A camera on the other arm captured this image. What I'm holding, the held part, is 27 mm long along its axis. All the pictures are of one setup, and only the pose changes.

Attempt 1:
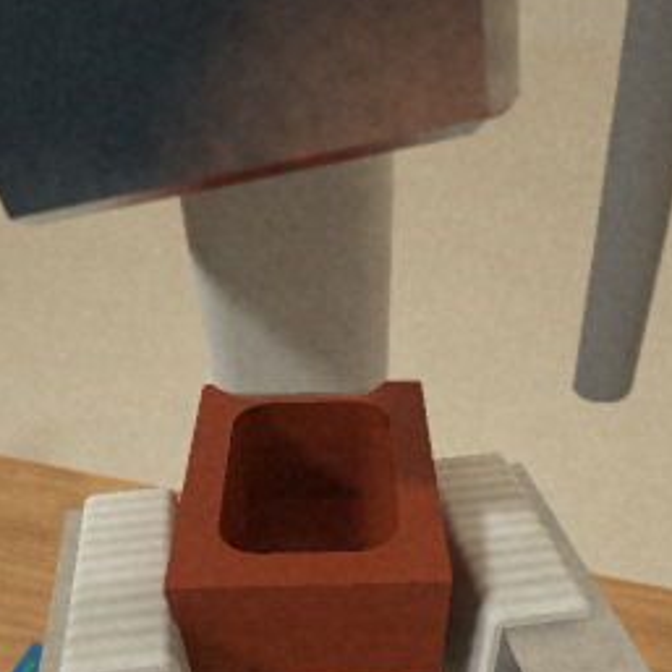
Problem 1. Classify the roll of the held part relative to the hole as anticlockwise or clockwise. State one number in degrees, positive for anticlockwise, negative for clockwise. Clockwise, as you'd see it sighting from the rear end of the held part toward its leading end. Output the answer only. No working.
0
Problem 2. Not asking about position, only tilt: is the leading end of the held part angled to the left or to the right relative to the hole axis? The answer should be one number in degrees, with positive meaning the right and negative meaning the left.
0
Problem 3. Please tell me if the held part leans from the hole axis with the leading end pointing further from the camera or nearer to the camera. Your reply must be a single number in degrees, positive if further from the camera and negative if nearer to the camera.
0
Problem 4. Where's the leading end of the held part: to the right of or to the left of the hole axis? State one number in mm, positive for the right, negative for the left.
0.2

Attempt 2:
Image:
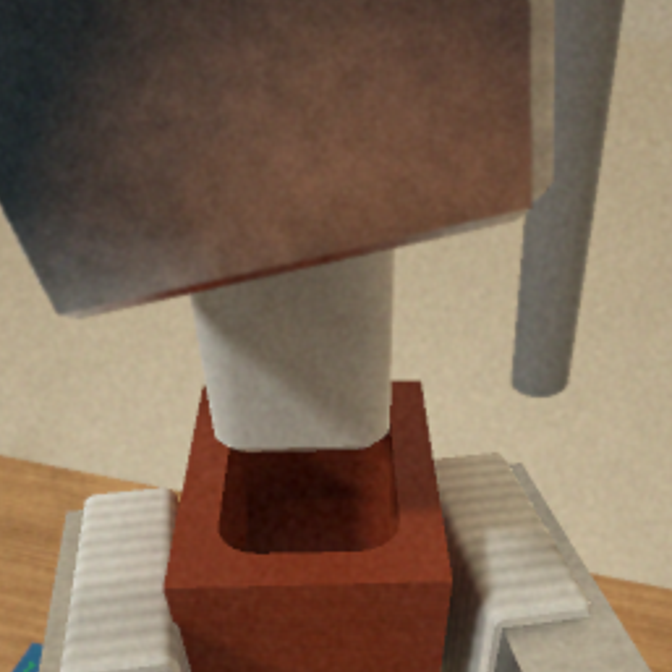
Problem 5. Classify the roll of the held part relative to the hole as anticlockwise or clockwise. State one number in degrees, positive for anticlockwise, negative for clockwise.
0
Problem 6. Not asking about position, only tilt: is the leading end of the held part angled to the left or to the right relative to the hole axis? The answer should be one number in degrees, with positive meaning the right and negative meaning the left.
0
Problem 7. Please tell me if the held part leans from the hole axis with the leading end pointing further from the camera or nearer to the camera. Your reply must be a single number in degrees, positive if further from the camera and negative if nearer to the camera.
0
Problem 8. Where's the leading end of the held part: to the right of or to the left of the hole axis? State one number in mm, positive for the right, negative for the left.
0.0

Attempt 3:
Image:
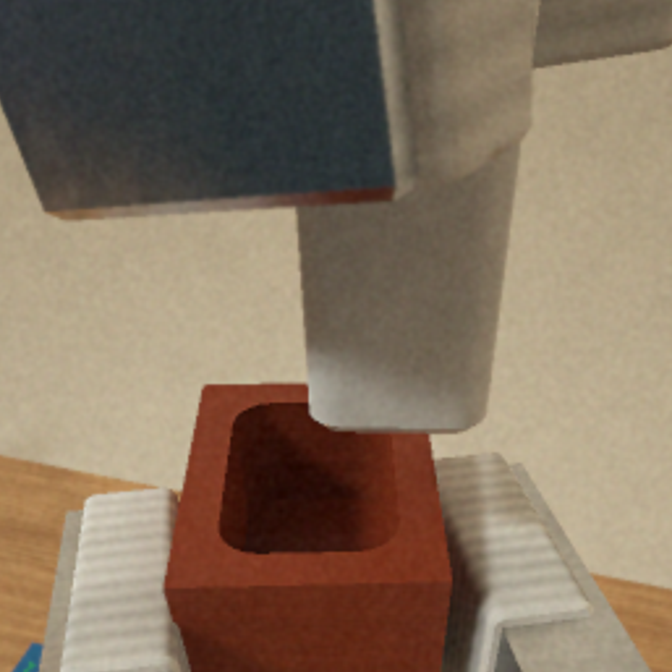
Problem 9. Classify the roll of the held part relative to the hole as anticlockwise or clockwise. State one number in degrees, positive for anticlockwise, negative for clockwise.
-5
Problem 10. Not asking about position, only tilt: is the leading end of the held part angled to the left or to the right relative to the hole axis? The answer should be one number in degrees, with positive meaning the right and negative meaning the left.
0
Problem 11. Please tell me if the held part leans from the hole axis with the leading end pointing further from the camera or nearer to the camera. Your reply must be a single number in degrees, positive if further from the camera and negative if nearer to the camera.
-3
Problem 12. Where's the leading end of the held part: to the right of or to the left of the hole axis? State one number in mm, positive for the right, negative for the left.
8.0

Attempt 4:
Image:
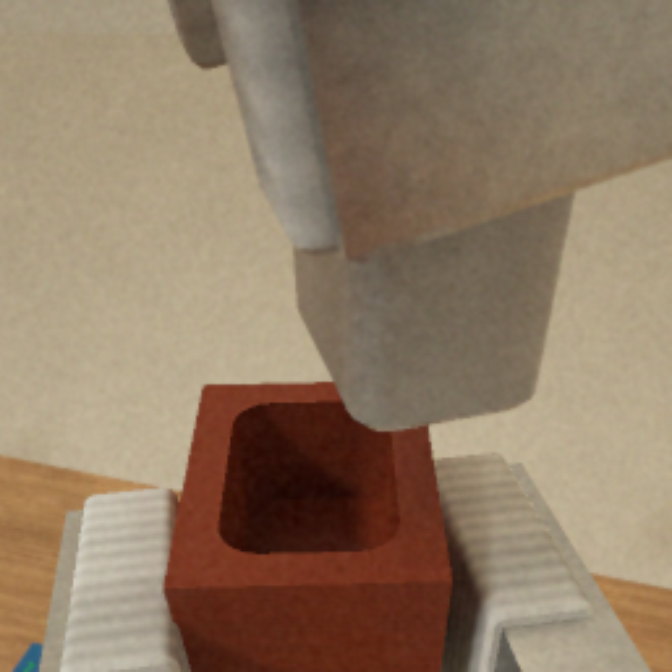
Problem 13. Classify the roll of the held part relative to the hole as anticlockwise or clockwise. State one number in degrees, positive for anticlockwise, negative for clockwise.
14
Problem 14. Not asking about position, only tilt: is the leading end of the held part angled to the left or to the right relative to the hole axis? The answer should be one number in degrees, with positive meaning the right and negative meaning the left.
0
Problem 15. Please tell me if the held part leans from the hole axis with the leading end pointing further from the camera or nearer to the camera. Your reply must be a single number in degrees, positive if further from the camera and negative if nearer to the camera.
0
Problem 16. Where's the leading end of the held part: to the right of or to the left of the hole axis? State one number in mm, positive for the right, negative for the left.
8.2

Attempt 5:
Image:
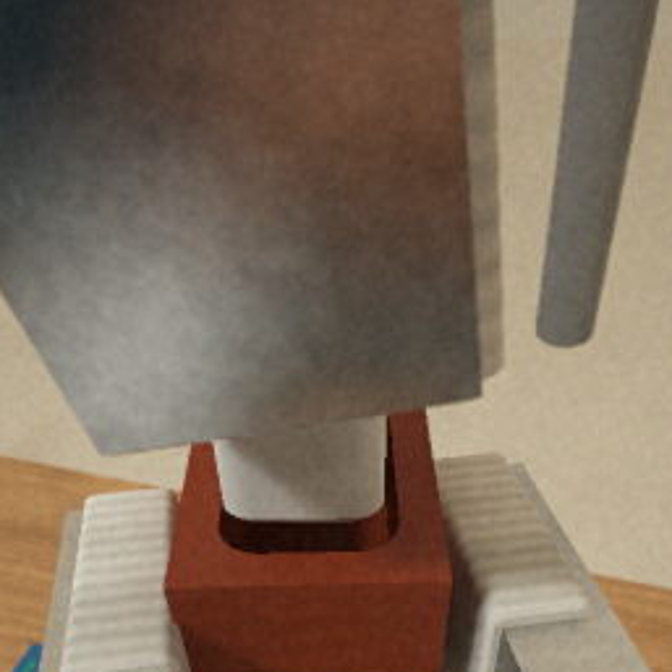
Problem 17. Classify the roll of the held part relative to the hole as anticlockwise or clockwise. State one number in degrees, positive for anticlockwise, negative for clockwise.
-2
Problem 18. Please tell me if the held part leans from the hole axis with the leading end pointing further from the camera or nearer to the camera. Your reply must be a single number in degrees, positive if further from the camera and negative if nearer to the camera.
-5

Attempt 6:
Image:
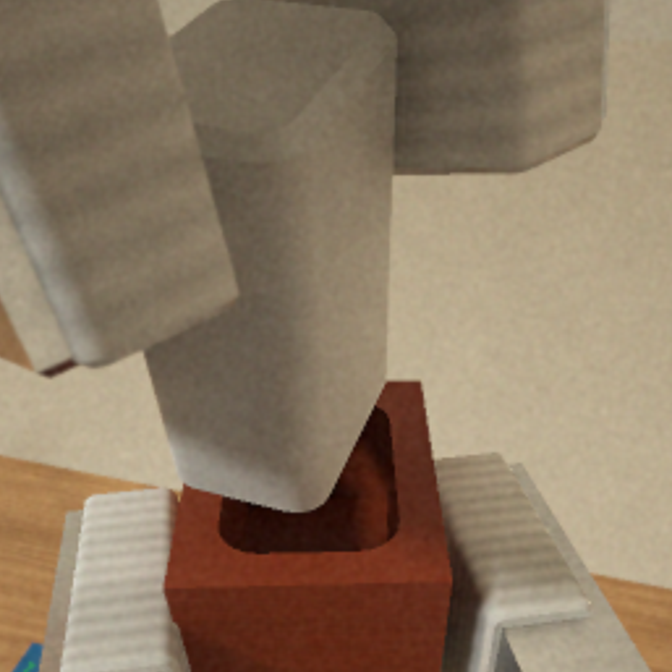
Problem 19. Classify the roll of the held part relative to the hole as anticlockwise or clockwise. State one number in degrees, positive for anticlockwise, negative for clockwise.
-21
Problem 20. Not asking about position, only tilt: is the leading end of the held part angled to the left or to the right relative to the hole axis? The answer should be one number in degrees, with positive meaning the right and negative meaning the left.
1
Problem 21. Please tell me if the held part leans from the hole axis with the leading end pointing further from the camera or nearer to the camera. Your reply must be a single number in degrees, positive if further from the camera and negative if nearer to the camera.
6
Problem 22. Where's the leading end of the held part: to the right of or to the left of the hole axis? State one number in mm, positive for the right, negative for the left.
-1.8

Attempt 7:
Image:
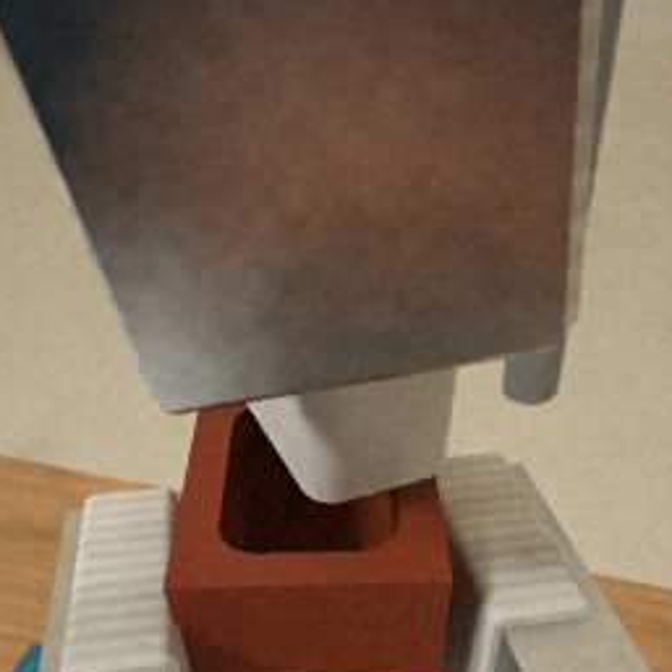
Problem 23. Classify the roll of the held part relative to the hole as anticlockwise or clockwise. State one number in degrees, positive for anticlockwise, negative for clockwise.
23
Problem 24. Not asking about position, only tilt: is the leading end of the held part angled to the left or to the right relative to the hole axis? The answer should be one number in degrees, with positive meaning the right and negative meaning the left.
-2
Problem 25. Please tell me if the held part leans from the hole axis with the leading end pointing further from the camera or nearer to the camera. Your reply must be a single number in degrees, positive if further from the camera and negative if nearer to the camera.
0
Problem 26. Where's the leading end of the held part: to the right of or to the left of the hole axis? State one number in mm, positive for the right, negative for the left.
2.9

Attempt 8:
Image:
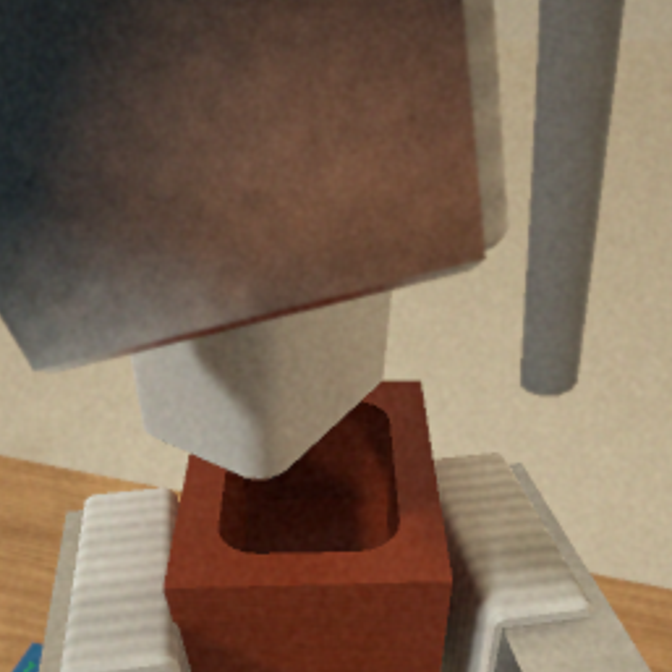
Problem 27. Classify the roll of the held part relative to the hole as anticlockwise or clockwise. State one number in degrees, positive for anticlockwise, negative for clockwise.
-31
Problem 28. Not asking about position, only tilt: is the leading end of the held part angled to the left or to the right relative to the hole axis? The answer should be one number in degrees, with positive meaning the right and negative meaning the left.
-4
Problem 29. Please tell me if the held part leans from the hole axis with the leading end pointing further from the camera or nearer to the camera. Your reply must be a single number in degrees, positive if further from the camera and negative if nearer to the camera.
1
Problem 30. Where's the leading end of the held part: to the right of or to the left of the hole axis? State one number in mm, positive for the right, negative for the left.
-3.1
